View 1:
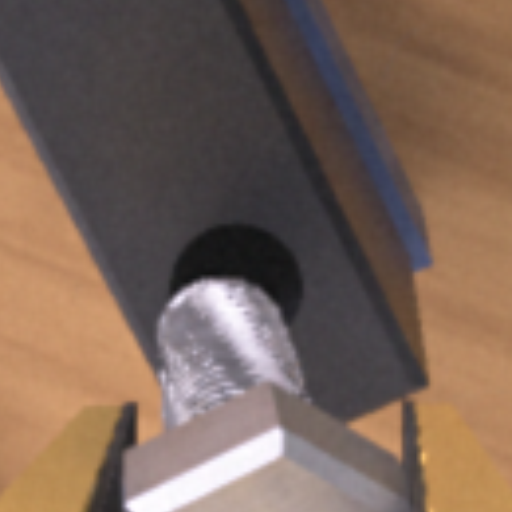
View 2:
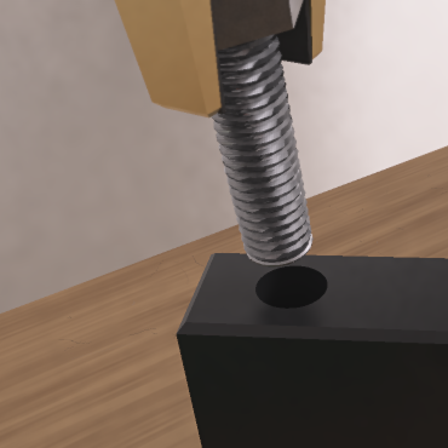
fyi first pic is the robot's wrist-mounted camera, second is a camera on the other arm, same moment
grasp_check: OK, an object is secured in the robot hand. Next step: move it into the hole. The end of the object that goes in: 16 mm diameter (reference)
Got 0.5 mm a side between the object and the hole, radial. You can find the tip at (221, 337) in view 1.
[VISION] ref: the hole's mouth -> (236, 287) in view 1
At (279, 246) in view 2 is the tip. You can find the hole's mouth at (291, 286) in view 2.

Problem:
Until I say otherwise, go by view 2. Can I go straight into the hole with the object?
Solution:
No. Tilt the object's tail end 5 degrees right and 6 degrees to the far side, pivoting on its tip. Shift the object 1.9 mm right and 3.2 mm to the near side. Then push it straight in.
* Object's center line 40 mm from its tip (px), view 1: (246, 470)
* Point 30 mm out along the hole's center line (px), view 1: (220, 369)
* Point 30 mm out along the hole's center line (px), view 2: (280, 170)
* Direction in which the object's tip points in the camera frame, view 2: [0.11, 0.73, 0.67]
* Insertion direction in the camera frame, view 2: [0.04, 0.80, 0.59]
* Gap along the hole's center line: 9.3 mm
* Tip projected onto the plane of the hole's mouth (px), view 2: (282, 279)
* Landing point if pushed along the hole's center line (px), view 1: (226, 313)
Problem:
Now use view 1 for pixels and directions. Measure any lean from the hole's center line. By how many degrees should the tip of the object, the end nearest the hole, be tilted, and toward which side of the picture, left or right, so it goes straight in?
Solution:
7° to the right
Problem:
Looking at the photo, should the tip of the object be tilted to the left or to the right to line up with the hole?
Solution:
To the right.
